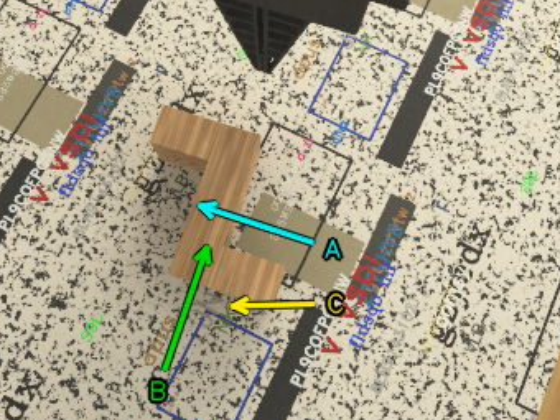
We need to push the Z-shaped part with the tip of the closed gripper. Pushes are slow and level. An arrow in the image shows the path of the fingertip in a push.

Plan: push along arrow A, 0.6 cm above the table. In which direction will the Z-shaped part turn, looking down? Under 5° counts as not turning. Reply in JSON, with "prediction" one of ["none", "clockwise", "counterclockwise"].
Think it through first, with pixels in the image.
The push goes from (311, 242) to (200, 206).
In the image, it goes mostly left.
The center of mass is at (218, 208). Projected to the push's height, it's at (219, 212).
The push's line passes through the center of mass.
Pushing left, through the center of mass, slides it with almost no turn.
Answer: {"prediction": "none"}
